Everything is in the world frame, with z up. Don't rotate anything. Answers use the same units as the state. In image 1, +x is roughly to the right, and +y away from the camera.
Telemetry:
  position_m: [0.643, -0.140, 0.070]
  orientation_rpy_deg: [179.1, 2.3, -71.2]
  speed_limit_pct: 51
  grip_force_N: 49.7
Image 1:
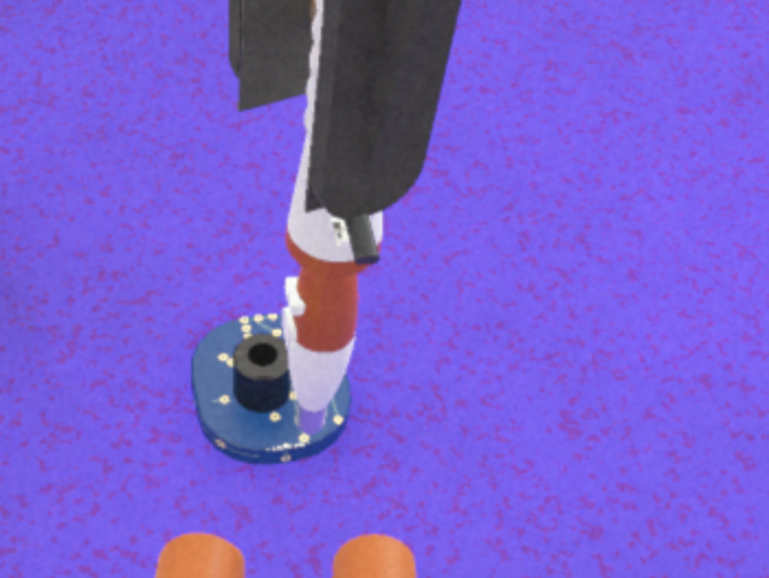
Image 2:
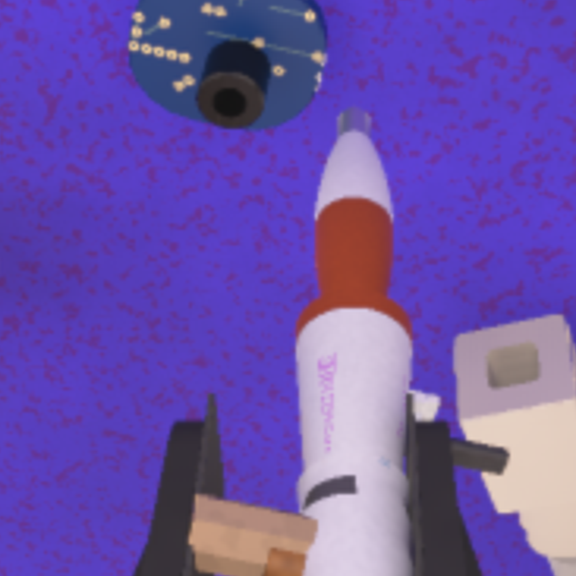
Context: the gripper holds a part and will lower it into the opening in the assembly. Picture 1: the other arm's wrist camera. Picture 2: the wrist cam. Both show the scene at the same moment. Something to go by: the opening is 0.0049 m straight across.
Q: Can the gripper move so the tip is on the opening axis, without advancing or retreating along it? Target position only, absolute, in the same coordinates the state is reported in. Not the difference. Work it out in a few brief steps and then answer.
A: Now at [0.643, -0.140, 0.070]
Move by [-0.005, 0.016, 0.000]
x: 0.643 - 0.005 = 0.638
y: -0.140 + 0.016 = -0.124
z: 0.070 + 0.000 = 0.070
Answer: [0.638, -0.124, 0.070]
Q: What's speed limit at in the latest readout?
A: 51%
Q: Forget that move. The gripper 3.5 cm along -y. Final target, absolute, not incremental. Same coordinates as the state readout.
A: [0.643, -0.175, 0.070]
